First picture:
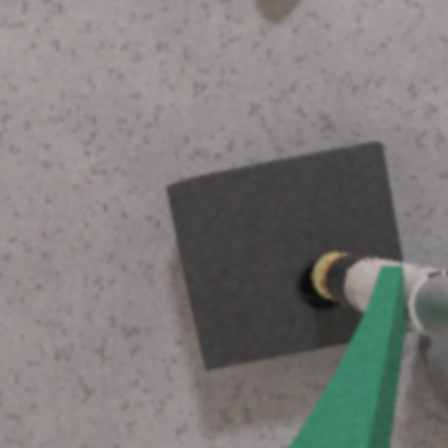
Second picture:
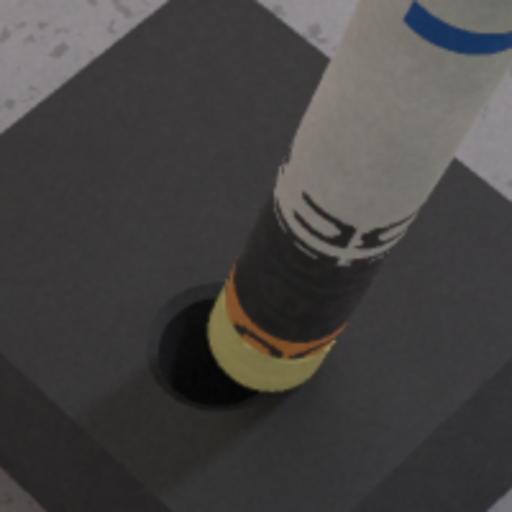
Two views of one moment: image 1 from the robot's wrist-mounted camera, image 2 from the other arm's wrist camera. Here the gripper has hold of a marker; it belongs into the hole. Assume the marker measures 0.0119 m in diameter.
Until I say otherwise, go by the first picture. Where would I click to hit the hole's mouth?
(322, 287)
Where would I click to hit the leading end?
(335, 275)
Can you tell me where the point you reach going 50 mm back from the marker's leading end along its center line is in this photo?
(389, 290)
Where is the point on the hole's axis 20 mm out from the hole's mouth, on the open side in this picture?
(320, 301)
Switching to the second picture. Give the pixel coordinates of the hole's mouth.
(219, 345)
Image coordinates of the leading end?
(265, 337)
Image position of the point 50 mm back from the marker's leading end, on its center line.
(388, 117)
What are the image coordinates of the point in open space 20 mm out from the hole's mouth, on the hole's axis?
(210, 242)
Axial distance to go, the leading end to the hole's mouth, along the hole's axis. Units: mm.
3.1 mm
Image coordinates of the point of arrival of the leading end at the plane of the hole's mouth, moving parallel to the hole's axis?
(266, 352)
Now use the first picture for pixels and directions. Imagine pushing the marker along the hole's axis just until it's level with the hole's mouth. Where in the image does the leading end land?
(335, 273)
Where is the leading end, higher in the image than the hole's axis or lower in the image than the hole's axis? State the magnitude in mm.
Higher, 3.4 mm
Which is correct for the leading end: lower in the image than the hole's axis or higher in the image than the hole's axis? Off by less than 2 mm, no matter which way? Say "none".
Higher
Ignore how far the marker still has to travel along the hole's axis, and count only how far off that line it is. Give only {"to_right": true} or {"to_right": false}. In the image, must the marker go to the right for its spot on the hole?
{"to_right": false}
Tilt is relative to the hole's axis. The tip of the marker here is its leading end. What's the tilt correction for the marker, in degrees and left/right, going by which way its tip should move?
13.8° right
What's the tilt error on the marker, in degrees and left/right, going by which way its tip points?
13.8° left
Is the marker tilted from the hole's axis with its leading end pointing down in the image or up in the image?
Down
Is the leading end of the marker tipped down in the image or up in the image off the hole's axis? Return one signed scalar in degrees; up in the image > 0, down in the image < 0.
-5.0
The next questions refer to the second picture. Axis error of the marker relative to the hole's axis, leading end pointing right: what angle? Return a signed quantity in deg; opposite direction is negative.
-11.6
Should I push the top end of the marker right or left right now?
Left
